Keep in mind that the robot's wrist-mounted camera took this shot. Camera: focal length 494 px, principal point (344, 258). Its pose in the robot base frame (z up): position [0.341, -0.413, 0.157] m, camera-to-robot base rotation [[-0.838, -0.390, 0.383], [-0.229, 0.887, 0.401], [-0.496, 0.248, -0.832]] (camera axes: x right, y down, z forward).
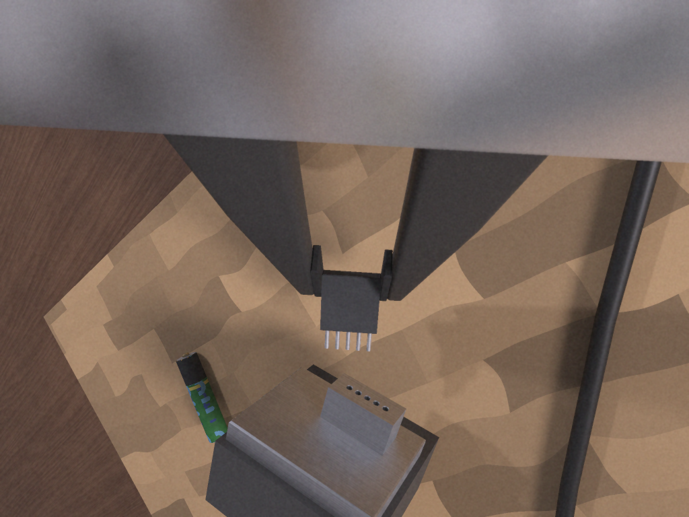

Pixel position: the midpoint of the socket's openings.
(367, 397)

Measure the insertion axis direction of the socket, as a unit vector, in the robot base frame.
[0.00, 1.00, 0.00]

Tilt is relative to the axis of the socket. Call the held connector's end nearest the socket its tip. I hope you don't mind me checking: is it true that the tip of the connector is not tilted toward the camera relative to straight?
No

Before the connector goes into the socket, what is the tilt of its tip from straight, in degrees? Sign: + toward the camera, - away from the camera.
+2°

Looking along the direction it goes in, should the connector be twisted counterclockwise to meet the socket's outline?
No.

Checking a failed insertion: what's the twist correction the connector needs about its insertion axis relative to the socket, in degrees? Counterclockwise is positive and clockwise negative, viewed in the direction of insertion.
-27°

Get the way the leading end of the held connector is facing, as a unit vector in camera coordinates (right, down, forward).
[-0.05, 0.94, 0.35]

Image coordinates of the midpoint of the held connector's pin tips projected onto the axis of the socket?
(376, 368)

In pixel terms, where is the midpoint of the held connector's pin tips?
(347, 348)

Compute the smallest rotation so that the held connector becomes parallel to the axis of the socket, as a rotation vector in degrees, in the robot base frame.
[2, 0, -11]

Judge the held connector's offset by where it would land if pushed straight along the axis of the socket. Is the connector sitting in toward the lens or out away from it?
out

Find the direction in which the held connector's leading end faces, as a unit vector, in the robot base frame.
[-0.19, 0.98, -0.03]

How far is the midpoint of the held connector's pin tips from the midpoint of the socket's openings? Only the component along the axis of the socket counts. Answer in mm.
12.4 mm

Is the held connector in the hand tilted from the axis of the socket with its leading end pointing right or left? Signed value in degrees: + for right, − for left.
11

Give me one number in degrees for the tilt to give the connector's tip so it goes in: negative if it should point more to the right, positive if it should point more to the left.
+11°

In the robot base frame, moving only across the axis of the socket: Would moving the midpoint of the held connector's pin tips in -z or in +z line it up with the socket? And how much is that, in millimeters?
1.5 mm +z

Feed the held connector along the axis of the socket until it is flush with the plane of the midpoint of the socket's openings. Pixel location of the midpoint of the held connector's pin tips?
(339, 378)

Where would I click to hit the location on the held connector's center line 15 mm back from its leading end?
(349, 308)

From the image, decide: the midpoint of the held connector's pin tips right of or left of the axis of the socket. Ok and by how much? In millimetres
11.0 mm left

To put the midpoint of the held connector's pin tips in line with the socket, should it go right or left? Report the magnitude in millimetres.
11.0 mm right

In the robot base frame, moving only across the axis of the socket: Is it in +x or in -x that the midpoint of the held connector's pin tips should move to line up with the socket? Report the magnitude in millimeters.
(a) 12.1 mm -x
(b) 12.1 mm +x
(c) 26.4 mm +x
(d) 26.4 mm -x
a
